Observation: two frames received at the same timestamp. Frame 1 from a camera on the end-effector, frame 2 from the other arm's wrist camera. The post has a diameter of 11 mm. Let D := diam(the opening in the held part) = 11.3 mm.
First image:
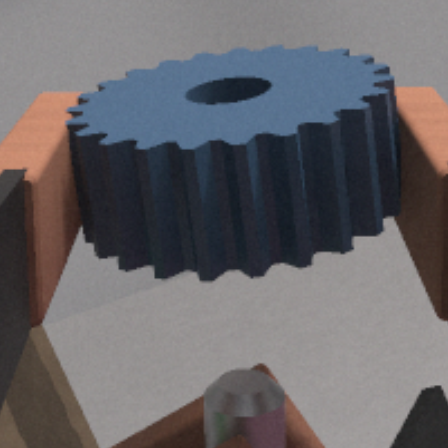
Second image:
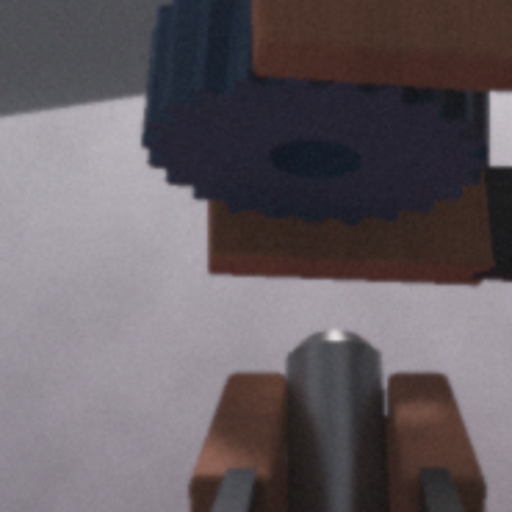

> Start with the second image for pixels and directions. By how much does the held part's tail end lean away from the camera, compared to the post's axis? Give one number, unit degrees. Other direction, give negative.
-6
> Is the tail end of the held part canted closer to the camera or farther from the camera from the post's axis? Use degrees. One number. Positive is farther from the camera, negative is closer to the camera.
-6
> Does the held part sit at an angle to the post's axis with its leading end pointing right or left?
left
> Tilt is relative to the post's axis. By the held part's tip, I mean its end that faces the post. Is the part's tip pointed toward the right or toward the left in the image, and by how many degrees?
Toward the left, 4°
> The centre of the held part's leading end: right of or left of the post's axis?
left
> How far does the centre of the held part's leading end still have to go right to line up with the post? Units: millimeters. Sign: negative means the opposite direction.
+1.4
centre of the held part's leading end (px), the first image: [243, 205]
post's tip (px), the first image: [244, 381]
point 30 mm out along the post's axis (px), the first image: [241, 167]
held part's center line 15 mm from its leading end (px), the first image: [229, 97]
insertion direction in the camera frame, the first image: [0.02, 0.99, 0.15]
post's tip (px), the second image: [333, 342]
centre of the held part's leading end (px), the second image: [315, 159]
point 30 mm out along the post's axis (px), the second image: [325, 120]
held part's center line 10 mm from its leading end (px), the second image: [319, 87]
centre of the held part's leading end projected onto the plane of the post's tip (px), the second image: [320, 343]
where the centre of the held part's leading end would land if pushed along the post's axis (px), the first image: [246, 376]
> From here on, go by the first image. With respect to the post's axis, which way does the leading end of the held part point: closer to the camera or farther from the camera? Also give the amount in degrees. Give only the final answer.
farther, 3°
